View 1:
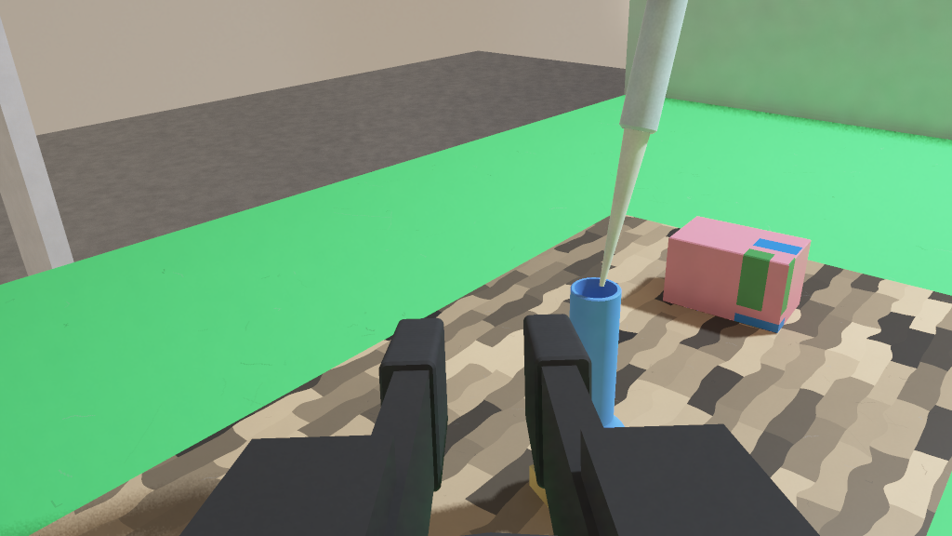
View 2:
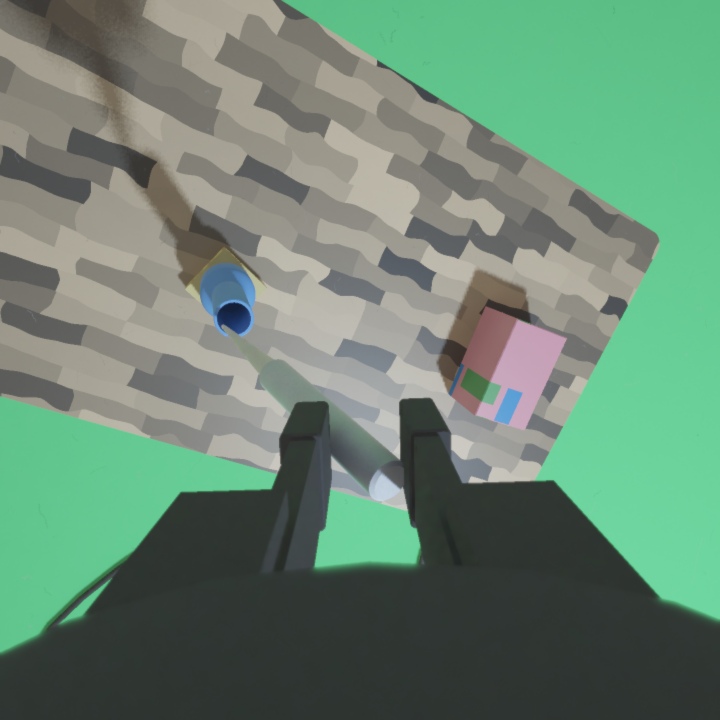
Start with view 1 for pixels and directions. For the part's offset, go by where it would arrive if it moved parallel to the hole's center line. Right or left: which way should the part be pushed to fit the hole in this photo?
It should be pushed to the left.
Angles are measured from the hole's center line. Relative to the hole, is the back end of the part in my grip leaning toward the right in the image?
Yes
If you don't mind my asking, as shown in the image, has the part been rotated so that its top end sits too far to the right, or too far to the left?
Its top end sits 10° too far to the right.
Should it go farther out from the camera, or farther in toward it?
Farther out from the camera, 5.0 mm.
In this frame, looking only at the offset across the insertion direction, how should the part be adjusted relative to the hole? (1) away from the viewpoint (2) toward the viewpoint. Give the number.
1
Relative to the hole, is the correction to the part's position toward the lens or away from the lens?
Away from the lens
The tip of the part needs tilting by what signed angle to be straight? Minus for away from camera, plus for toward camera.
-17°
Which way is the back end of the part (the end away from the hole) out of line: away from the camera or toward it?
Away from the camera
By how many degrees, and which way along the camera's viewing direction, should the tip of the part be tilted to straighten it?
17° away from the camera
